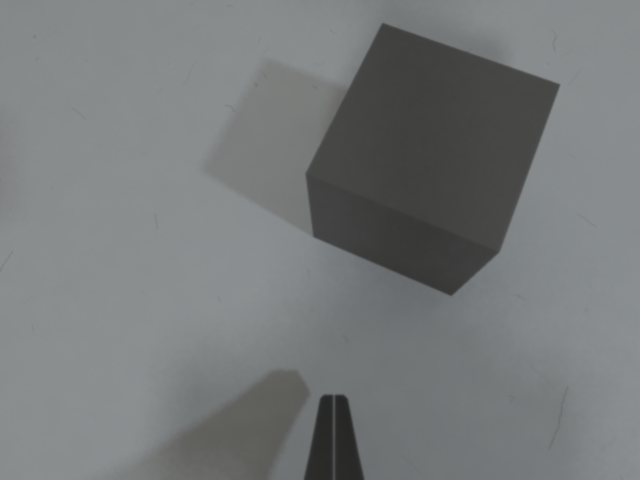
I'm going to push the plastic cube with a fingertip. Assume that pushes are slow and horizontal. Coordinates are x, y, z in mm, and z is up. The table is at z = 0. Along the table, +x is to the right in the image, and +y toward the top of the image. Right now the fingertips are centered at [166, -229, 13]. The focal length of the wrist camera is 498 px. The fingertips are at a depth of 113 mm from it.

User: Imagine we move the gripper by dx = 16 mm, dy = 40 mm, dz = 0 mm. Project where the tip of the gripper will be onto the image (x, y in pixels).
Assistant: [396, 233]

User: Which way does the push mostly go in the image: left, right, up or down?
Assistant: up

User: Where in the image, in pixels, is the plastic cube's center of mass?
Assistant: [419, 171]

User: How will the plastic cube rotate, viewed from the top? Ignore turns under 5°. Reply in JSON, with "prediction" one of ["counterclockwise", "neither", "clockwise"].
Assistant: {"prediction": "neither"}

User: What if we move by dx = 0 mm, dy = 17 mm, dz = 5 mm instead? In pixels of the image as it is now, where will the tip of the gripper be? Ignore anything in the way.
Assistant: [333, 321]

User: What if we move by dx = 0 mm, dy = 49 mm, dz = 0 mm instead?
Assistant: [332, 202]

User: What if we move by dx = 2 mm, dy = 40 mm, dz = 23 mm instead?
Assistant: [340, 198]
